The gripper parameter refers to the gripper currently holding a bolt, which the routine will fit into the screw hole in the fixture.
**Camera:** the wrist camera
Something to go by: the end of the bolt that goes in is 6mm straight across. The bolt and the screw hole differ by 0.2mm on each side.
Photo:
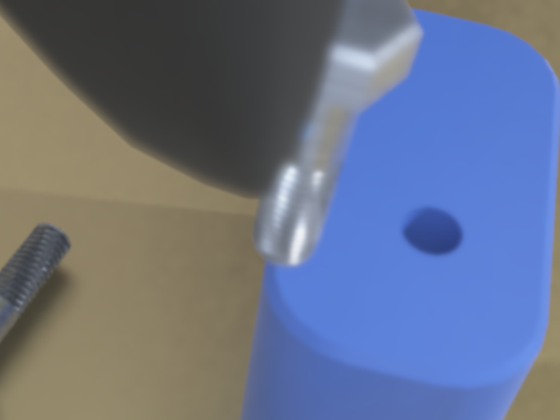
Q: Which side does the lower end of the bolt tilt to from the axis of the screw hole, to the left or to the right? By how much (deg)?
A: left, 4°
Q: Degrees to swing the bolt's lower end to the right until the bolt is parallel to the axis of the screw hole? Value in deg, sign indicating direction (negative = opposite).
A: 4
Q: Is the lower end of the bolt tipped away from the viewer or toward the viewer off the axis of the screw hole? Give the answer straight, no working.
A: away
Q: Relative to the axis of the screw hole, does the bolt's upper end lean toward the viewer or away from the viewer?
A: toward
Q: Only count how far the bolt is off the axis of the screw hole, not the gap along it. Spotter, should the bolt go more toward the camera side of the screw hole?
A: No
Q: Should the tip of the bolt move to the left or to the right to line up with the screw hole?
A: right
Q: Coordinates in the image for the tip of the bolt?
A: (283, 240)
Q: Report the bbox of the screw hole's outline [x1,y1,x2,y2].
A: [401, 207, 462, 255]
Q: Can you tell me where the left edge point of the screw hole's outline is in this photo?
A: (401, 222)
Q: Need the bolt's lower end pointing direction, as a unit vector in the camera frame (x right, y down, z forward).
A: [-0.17, 0.55, 0.82]
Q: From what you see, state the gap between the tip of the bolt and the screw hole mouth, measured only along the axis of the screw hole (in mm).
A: 8.3 mm
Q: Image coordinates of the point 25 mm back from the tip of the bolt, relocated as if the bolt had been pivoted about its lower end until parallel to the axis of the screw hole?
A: (321, 24)
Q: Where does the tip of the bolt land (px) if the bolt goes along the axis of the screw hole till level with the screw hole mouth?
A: (274, 293)
